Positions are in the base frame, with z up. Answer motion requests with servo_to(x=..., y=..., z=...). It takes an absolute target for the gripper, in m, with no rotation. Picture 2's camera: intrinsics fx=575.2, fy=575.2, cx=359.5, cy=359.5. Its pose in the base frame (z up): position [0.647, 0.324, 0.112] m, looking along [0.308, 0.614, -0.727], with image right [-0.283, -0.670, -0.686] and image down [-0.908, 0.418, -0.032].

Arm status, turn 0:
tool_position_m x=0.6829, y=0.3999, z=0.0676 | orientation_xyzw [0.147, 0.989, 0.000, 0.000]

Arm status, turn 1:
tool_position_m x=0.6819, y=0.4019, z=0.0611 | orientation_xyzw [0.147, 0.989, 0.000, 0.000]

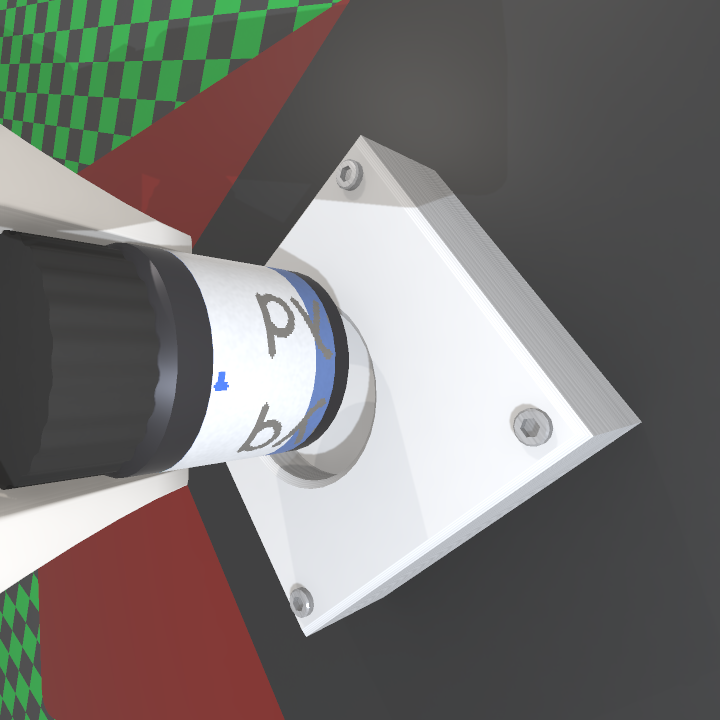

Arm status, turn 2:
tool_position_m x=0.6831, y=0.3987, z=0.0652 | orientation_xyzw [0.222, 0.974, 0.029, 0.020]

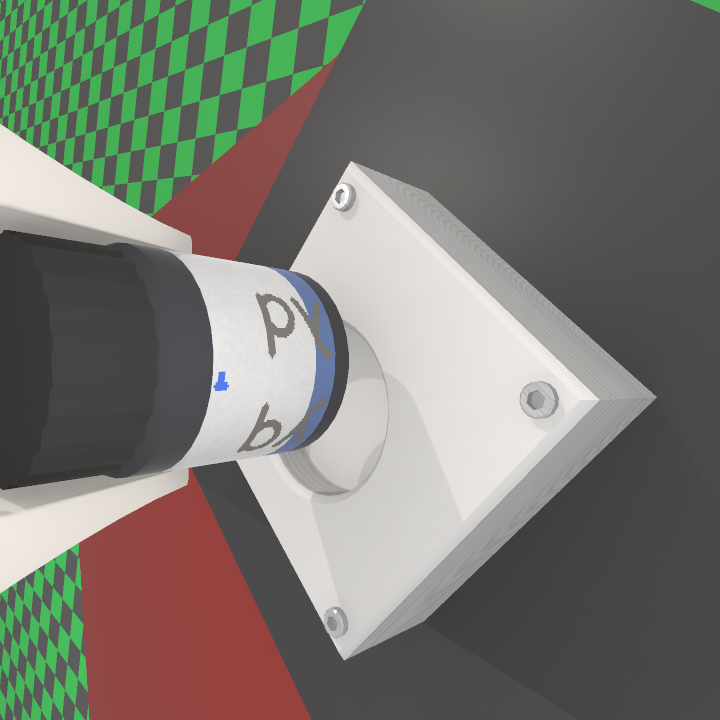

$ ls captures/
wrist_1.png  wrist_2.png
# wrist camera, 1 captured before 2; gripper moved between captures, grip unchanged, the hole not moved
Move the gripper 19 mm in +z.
servo_to(x=0.6831, y=0.3987, z=0.0842)
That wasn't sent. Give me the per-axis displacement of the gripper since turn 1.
x=0.0012, y=-0.0032, z=0.0041
